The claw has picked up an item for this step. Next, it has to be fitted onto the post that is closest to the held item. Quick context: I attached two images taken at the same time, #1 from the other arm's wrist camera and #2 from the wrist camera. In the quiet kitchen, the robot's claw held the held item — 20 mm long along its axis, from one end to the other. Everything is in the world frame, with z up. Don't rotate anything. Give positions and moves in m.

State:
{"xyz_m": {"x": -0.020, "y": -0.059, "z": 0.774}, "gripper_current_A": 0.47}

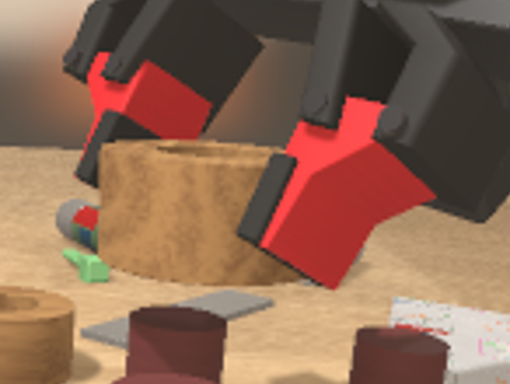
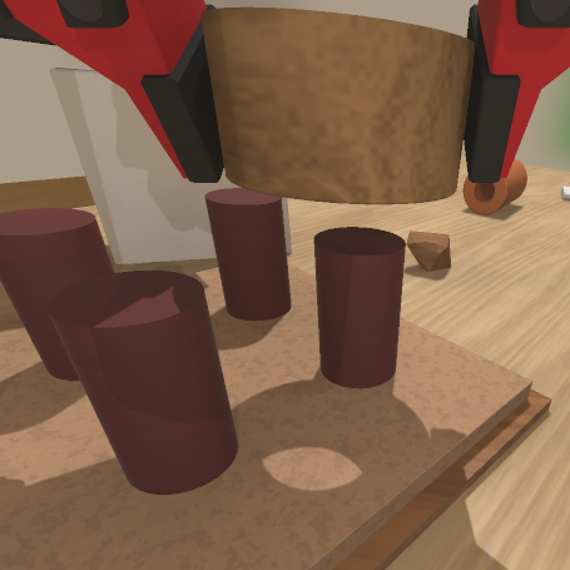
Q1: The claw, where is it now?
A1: {"x": -0.020, "y": -0.059, "z": 0.774}
